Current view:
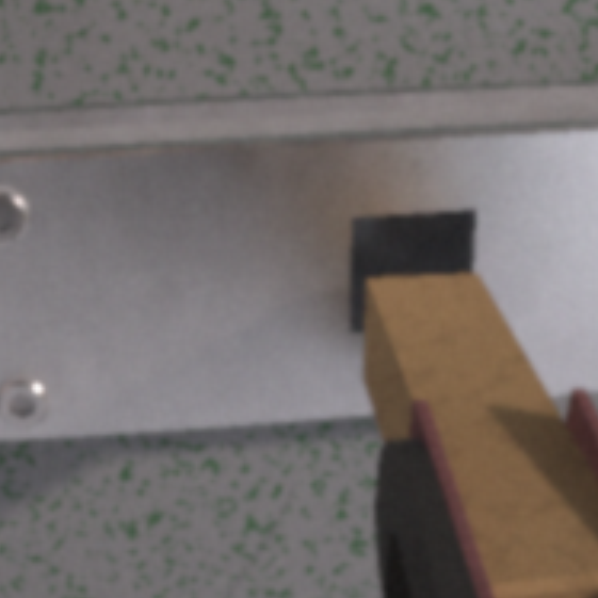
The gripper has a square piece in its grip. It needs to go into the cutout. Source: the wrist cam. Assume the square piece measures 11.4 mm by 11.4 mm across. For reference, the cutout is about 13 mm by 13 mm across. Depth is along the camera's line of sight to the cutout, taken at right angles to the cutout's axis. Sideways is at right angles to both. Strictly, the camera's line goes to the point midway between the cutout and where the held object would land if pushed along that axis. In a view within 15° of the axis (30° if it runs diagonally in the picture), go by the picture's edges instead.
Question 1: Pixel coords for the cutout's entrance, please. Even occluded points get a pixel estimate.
[412, 272]
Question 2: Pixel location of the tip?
[418, 323]
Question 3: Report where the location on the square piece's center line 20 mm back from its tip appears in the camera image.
[464, 427]
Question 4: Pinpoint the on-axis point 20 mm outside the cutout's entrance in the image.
[464, 365]
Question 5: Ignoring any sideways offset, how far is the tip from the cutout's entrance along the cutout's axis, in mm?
2.8 mm
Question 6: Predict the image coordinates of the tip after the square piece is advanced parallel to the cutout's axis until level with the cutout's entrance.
[412, 311]
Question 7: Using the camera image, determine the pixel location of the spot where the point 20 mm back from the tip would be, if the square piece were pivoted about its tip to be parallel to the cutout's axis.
[470, 425]
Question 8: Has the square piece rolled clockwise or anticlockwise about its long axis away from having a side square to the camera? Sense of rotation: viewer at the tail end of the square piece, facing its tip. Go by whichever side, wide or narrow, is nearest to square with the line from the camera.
clockwise
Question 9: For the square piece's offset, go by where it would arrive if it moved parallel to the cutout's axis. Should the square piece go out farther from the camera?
No
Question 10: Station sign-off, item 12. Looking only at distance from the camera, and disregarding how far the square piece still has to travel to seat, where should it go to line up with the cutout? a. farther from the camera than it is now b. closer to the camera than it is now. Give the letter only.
b
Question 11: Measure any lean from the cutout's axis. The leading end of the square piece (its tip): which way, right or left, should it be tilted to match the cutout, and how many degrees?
Left, 2°
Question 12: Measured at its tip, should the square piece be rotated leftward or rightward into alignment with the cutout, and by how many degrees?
Leftward, 2°
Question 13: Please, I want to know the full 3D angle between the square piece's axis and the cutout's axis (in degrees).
2
